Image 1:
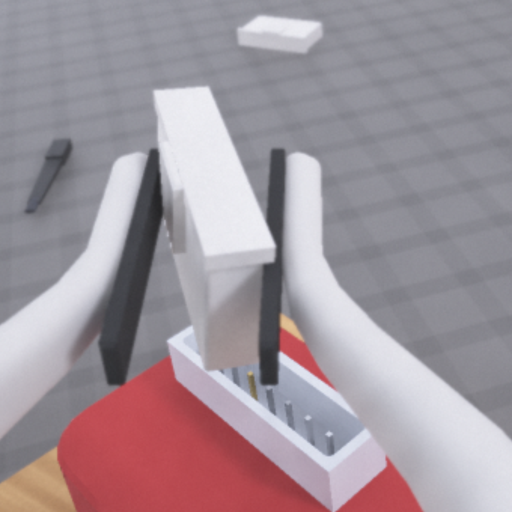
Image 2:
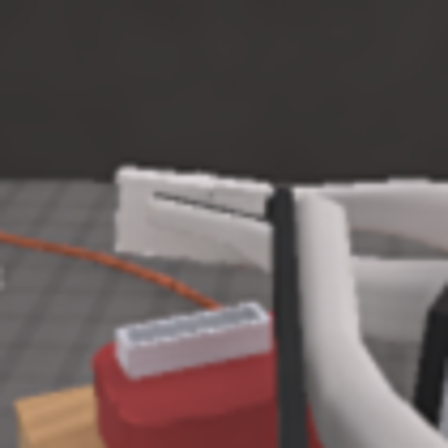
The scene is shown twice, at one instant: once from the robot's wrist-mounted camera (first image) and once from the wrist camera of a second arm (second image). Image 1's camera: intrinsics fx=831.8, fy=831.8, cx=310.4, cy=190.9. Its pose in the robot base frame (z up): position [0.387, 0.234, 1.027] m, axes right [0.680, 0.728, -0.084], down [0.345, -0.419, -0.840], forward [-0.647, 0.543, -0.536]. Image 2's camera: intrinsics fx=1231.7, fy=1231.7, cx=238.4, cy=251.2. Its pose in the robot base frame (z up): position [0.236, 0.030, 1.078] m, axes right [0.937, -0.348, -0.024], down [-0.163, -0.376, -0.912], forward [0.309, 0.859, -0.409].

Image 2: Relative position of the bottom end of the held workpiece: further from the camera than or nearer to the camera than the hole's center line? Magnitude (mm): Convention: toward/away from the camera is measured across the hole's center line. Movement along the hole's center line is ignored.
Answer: nearer, 5.8 mm

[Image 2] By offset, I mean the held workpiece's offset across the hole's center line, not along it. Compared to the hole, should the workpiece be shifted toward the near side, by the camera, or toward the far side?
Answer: Toward the far side, 5.8 mm.

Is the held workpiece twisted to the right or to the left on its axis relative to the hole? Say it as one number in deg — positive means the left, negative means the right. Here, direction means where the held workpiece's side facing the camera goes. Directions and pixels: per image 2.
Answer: 26

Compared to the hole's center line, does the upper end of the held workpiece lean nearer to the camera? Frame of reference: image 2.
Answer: no

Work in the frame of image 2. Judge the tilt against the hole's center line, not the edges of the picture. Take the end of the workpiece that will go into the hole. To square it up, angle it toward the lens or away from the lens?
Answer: Away from the lens

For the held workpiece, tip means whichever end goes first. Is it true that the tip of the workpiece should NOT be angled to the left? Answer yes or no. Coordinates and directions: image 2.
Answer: yes

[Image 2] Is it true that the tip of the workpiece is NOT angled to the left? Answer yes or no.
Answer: no

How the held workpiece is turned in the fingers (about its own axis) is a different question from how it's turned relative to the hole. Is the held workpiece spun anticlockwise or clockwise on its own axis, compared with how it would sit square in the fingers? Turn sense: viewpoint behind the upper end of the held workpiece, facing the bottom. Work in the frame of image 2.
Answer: anticlockwise
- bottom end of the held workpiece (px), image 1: (205,276)
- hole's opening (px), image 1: (267,380)
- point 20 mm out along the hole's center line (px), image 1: (250,270)
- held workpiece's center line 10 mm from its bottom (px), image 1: (206,214)
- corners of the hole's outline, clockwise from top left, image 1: (180,340), (217,316), (368,426), (329,458)
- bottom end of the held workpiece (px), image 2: (187,256)
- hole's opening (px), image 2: (194,324)
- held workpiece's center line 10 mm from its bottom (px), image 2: (190,214)
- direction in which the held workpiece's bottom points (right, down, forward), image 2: [-0.09, 0.96, 0.28]
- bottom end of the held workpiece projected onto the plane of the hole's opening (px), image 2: (191,336)
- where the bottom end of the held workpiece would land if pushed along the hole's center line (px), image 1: (227,391)
